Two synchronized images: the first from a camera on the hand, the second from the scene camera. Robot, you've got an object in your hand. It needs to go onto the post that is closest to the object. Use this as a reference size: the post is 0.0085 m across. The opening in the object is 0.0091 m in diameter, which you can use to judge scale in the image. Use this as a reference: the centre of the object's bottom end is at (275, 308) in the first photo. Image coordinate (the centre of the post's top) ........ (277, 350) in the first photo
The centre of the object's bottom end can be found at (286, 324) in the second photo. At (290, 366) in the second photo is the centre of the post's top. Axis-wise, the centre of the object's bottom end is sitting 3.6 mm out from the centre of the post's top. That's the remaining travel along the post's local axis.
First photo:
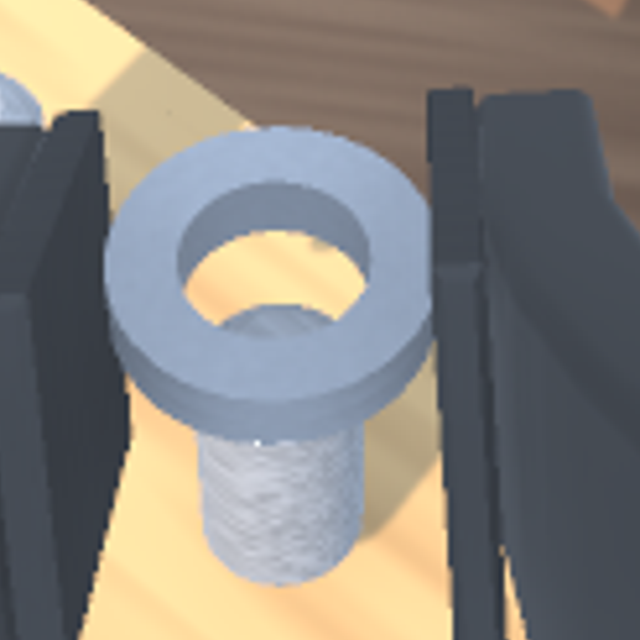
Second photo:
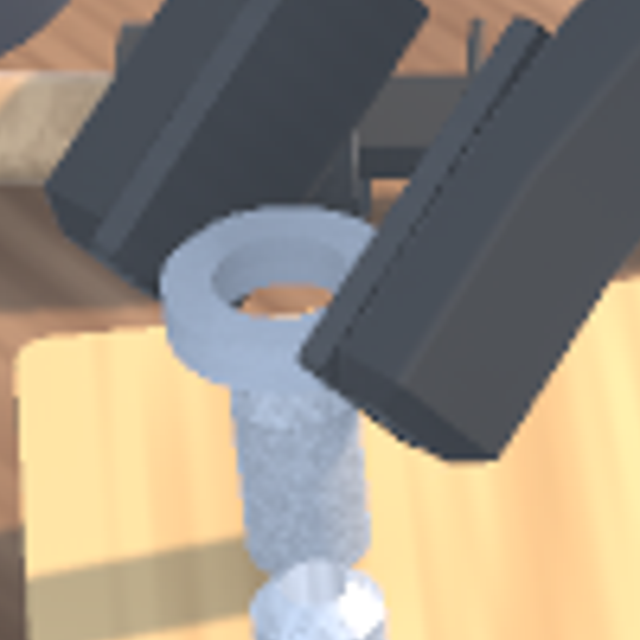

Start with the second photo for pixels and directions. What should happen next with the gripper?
It's lined up and straight, so push it straight on.

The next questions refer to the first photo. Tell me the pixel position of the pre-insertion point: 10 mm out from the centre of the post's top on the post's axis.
(274, 228)

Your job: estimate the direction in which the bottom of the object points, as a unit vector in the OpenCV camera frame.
[-0.11, 0.62, 0.77]

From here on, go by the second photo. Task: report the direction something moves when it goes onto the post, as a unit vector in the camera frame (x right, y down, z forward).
[-0.07, 0.77, 0.64]

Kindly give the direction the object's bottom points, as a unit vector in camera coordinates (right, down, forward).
[-0.07, 0.77, 0.63]

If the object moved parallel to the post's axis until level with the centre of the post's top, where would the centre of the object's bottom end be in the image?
(290, 366)

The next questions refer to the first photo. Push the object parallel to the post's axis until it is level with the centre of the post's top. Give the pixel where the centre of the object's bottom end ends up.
(277, 350)
